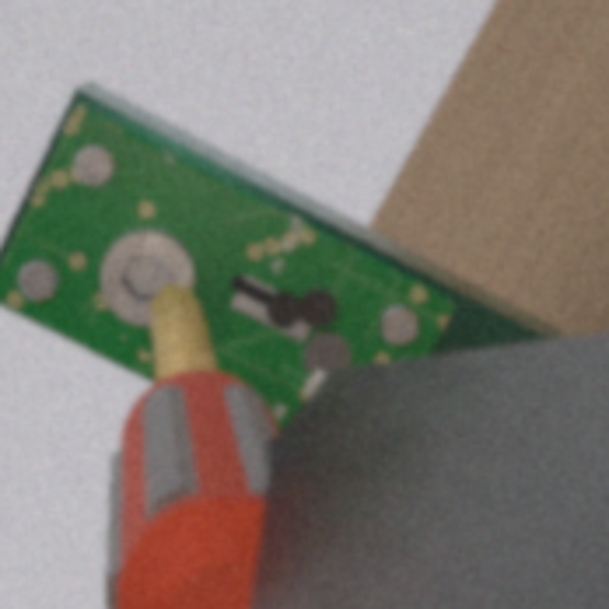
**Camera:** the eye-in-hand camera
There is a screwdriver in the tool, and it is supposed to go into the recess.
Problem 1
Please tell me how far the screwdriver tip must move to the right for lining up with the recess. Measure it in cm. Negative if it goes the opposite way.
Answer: -0.4
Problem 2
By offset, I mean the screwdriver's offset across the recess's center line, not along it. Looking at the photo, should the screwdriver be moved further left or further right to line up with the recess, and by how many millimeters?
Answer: Further left, 4 mm
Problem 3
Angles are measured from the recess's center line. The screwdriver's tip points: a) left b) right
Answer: a
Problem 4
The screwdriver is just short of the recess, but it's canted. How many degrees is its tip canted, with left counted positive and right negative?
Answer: +2°
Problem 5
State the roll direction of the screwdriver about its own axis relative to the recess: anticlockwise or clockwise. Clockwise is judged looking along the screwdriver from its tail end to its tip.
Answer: Clockwise
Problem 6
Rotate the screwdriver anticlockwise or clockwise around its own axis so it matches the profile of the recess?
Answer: Anticlockwise
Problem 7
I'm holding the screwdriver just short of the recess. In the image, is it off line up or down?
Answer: down
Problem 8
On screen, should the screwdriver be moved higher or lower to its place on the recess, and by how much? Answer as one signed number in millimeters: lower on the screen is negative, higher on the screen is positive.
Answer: +2 mm
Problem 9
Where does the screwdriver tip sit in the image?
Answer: (175, 305)
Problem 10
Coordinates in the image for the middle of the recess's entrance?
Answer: (147, 279)
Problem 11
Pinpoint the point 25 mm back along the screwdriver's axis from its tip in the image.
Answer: (180, 336)
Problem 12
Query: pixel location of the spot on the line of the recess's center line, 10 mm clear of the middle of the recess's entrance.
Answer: (144, 289)
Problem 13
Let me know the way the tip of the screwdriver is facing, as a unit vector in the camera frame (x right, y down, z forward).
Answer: [-0.05, -0.28, 0.96]
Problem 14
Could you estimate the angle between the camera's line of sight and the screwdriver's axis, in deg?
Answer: 8
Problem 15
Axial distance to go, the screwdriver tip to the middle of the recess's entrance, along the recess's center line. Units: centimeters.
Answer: Hard to tell when looking along the axis: about 0 to 1.4 cm. A look from the side would help.
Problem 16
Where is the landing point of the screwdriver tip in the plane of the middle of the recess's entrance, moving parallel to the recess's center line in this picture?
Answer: (176, 293)
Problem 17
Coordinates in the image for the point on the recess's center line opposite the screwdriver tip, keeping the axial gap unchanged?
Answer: (144, 290)
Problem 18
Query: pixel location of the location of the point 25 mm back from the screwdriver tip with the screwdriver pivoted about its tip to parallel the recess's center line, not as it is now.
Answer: (170, 336)
